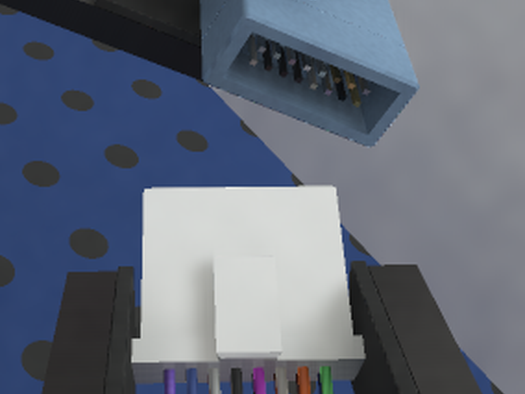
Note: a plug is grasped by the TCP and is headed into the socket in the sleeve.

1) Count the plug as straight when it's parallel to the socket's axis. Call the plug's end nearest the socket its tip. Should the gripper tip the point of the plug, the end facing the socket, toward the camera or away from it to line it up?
Away from it

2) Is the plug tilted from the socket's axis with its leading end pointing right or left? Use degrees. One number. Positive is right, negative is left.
+3

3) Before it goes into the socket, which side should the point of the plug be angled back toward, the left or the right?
It should be angled back toward the left.

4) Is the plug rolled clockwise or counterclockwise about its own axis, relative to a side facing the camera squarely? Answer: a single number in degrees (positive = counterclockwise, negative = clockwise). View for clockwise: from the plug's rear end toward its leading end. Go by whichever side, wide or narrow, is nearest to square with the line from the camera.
-4

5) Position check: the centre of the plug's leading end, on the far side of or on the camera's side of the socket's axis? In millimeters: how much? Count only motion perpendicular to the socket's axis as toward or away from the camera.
far side, 1.2 mm

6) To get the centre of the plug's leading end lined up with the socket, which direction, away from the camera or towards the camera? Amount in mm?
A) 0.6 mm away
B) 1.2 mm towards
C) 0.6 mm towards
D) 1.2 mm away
B

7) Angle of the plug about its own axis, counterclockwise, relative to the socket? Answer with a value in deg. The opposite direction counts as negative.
+27

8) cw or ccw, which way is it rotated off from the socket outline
ccw

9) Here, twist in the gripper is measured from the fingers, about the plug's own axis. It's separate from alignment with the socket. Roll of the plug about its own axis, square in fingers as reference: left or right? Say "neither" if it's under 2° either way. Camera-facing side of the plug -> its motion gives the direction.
neither
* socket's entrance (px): (312, 85)
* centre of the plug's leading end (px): (238, 199)
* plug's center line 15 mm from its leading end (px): (245, 354)
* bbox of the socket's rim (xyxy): [222, 32, 400, 135]
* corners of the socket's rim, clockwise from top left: (252, 32), (400, 93), (367, 135), (222, 77)
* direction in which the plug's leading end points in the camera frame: [-0.02, -0.78, 0.62]
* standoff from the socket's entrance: 15.1 mm
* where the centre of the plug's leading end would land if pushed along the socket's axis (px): (231, 104)
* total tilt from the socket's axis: 21°
